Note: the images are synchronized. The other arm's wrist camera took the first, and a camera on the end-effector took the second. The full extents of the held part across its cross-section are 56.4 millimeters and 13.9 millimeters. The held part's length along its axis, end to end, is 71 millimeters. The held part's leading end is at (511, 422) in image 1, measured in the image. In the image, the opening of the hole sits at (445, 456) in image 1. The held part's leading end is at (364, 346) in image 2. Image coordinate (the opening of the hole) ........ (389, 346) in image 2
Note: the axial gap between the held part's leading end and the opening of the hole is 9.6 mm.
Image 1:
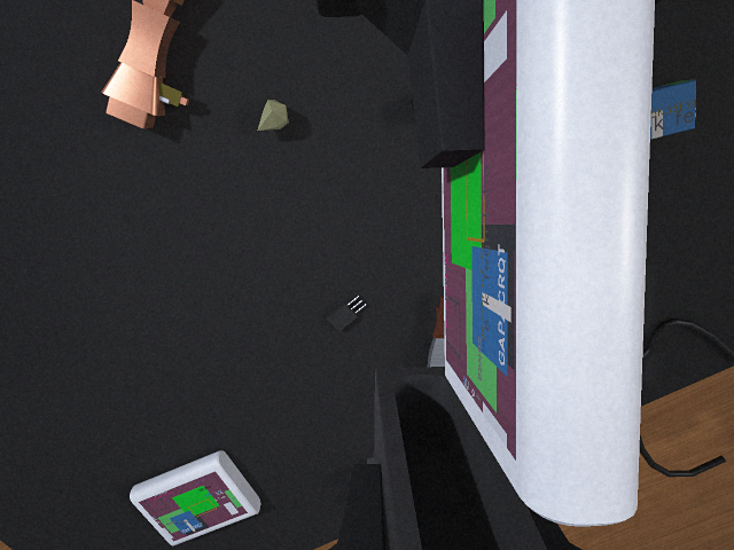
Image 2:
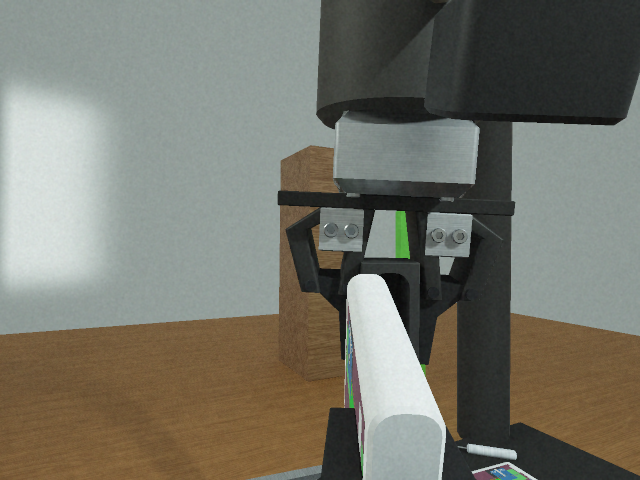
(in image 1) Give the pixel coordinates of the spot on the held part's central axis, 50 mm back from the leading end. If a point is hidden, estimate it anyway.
(511, 128)
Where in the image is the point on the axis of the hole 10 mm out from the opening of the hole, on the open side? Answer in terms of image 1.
(448, 411)
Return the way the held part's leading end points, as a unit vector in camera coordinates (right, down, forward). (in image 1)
[0.04, 0.99, 0.11]
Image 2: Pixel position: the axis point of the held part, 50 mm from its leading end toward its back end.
(384, 453)
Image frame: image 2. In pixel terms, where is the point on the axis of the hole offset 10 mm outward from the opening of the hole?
(393, 355)
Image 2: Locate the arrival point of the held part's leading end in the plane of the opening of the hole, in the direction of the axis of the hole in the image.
(362, 339)
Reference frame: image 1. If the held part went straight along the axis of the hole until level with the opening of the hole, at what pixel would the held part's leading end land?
(505, 466)
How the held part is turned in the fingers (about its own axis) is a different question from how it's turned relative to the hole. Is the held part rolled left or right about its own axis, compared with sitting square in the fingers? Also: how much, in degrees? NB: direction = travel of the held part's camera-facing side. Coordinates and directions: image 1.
0°
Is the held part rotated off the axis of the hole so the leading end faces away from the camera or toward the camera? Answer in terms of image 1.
toward
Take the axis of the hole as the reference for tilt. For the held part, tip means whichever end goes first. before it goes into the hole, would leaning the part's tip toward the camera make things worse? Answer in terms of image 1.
yes
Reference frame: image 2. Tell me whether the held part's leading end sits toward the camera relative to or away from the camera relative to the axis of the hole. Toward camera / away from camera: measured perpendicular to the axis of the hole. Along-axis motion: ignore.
toward
